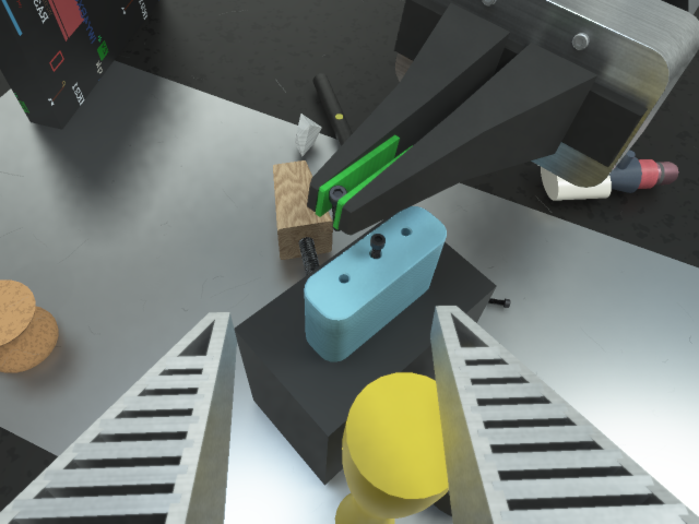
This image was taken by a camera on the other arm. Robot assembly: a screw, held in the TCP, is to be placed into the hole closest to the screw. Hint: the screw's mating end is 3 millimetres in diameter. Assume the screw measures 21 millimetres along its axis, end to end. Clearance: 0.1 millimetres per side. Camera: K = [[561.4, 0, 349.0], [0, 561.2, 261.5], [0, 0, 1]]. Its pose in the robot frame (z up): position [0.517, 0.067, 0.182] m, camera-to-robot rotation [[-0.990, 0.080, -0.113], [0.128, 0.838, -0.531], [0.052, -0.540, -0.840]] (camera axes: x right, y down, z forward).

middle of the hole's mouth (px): (343, 277)
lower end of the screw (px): (337, 227)
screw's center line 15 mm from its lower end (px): (337, 204)
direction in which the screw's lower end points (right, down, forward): [-0.02, 0.33, 0.94]
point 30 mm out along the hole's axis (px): (348, 219)
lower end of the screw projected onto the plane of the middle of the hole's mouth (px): (335, 266)

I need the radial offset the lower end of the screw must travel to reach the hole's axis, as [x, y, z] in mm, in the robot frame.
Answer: [-2.2, 4.4, 0.0]

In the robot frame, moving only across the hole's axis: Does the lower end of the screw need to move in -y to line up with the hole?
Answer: no

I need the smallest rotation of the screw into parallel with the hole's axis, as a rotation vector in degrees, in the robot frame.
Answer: [13, -3, 0]

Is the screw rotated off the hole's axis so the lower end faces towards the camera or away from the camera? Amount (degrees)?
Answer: 13.3° away

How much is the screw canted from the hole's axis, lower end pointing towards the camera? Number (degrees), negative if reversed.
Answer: -13.3

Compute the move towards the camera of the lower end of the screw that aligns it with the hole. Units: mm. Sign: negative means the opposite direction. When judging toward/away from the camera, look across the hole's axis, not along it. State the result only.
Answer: 4

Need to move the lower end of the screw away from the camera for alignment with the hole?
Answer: no
